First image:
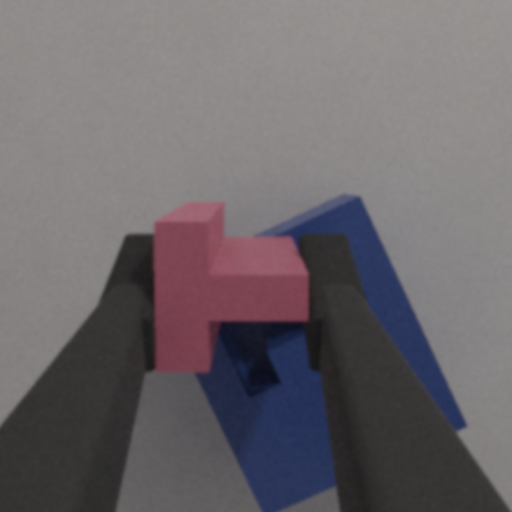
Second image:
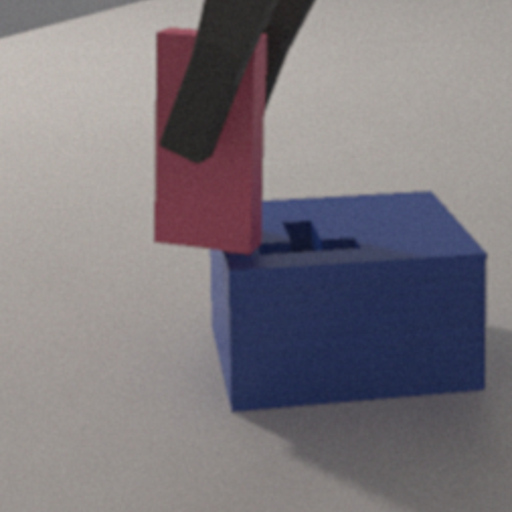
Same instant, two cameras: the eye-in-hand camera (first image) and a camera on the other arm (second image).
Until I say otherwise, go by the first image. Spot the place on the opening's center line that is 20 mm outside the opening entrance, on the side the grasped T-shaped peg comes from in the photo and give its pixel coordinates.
[274, 353]

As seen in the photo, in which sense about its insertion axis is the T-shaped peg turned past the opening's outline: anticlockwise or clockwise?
clockwise

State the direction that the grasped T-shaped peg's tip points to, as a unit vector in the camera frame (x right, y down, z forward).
[0.01, -0.09, 1.00]

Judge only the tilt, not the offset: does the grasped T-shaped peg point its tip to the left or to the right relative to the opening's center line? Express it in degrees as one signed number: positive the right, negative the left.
-1

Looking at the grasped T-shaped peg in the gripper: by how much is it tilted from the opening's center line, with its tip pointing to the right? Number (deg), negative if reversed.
-1

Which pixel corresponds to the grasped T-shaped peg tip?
[240, 252]

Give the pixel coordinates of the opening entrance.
[273, 331]

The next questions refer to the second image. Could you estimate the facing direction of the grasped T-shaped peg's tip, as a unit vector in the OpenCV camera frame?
[-0.04, 0.98, 0.17]

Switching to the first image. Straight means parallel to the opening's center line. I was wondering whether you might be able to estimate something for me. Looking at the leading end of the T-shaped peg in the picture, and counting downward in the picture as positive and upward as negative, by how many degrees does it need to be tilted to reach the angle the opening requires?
+2°

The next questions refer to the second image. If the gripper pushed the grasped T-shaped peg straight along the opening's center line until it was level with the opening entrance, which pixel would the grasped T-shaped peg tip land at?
[219, 239]

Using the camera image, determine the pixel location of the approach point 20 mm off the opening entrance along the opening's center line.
[302, 158]

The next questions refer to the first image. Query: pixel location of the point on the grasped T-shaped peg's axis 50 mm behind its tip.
[231, 296]

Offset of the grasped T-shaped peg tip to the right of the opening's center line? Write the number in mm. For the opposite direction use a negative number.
-8.0

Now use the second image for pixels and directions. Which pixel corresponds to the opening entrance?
[303, 236]

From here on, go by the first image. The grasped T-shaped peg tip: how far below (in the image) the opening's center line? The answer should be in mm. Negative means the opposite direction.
-19.4

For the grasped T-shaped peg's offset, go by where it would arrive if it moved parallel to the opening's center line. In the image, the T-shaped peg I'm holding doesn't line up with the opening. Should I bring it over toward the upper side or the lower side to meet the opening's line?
lower

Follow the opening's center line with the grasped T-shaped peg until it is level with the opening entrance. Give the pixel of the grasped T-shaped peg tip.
[240, 252]

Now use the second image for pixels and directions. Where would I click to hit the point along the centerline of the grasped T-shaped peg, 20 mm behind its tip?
[220, 154]

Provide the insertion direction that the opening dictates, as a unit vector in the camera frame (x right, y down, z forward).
[0.00, 0.98, 0.18]

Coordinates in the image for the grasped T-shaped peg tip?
[219, 233]
